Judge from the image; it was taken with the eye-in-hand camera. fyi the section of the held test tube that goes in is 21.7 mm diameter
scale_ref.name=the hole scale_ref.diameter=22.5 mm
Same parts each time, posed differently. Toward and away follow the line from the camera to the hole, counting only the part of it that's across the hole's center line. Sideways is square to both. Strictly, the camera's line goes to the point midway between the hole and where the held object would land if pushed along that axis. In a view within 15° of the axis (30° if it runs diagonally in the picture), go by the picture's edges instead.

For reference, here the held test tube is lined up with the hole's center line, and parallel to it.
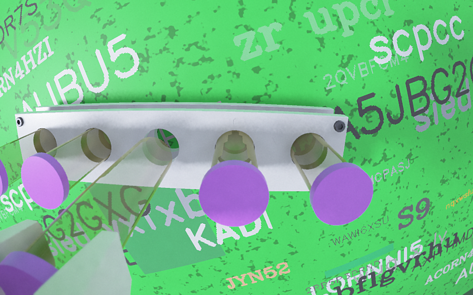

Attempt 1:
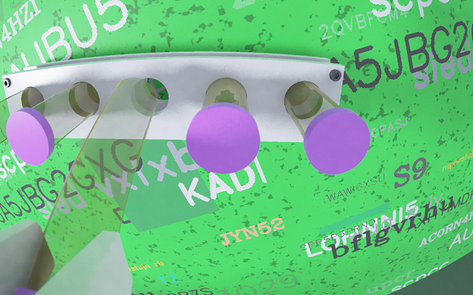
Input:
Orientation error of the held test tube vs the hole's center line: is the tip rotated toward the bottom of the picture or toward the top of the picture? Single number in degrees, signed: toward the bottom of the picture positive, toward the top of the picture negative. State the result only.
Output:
-16
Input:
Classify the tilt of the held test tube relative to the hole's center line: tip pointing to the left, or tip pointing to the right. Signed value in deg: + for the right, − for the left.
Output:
-2
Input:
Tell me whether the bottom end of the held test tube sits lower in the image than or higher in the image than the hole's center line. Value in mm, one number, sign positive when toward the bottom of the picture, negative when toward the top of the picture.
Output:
-7
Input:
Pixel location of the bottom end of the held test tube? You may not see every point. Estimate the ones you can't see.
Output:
[136, 96]
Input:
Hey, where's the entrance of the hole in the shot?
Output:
[149, 97]

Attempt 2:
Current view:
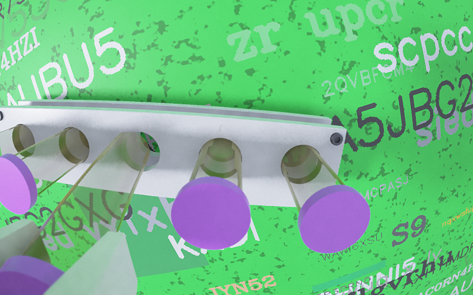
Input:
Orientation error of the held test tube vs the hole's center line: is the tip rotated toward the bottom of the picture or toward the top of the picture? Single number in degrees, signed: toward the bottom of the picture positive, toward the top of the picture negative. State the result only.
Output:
-2
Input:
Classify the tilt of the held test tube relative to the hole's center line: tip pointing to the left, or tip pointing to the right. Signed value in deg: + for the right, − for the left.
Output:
-7
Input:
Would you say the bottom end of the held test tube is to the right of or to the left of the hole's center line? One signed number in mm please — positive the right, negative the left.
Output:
-5
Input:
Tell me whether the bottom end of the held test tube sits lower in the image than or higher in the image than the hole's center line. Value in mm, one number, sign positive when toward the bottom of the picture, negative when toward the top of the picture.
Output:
-1
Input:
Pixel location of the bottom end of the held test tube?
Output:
[130, 150]
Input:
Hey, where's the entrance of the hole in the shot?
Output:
[140, 152]

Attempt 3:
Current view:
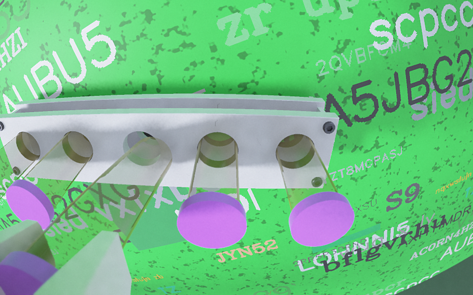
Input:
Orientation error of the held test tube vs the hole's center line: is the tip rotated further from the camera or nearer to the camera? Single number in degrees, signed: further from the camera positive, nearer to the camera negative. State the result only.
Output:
9
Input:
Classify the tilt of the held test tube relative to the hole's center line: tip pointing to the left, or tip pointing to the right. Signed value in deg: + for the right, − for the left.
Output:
7
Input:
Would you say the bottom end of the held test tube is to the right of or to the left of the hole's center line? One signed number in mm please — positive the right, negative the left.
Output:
7
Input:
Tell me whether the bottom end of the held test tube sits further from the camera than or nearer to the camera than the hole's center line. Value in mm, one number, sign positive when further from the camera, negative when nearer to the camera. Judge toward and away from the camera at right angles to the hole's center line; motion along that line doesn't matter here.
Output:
-5
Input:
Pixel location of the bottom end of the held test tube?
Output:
[152, 156]
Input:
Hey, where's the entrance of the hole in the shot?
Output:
[141, 149]

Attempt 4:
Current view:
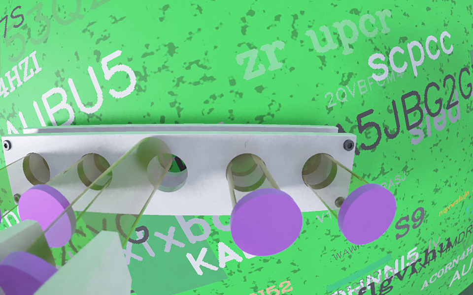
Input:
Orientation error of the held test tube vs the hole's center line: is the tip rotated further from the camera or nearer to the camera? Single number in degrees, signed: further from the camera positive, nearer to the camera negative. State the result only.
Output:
-6
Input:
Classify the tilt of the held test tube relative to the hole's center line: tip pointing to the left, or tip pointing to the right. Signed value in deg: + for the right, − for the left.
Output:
3
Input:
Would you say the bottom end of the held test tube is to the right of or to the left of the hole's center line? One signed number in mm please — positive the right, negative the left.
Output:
-11
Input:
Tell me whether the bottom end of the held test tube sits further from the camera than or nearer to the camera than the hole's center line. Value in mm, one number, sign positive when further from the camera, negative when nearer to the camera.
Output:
-5
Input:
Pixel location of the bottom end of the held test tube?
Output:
[152, 156]
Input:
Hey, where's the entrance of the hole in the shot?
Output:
[167, 173]

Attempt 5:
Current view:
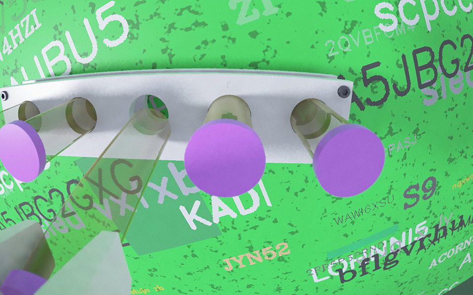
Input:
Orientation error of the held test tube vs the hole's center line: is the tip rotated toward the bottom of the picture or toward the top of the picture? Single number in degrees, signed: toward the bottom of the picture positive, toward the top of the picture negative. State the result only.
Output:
-8
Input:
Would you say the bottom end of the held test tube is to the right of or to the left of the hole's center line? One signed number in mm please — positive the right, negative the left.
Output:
4
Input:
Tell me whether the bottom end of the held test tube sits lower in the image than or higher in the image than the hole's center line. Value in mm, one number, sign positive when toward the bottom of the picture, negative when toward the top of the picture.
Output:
4
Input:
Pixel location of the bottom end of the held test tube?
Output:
[150, 127]
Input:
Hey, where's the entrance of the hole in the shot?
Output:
[148, 115]

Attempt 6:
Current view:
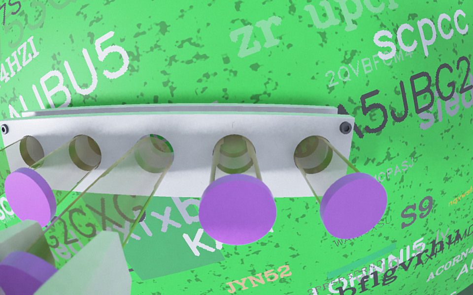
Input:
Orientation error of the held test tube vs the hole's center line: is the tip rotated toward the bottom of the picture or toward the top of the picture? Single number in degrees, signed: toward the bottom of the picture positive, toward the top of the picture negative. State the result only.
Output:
1
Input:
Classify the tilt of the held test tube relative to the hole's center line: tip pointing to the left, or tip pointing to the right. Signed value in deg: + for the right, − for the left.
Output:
2
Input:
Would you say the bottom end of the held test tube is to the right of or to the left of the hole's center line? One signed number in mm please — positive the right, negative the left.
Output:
0
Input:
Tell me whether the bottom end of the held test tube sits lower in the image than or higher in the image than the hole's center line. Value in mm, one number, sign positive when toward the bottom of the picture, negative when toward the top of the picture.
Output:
0
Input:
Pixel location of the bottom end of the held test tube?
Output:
[152, 156]
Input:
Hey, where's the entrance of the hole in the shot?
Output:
[153, 154]

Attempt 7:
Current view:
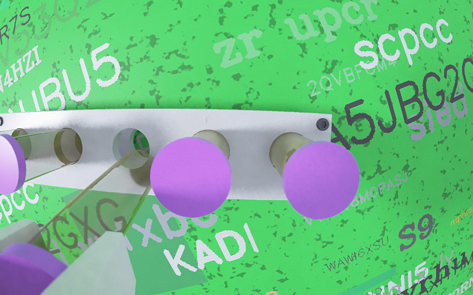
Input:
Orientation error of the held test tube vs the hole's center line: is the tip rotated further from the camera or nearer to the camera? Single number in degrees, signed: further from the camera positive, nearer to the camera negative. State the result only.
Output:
3
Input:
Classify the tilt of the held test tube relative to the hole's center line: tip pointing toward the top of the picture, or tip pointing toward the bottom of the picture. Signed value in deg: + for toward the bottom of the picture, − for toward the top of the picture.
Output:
-6
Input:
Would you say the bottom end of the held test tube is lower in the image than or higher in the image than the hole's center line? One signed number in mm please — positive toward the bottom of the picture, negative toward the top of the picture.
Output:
12
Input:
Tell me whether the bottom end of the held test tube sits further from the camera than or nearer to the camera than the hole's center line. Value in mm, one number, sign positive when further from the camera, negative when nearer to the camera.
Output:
0
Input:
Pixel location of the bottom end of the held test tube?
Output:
[139, 168]
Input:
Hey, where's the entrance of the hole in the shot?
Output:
[130, 148]
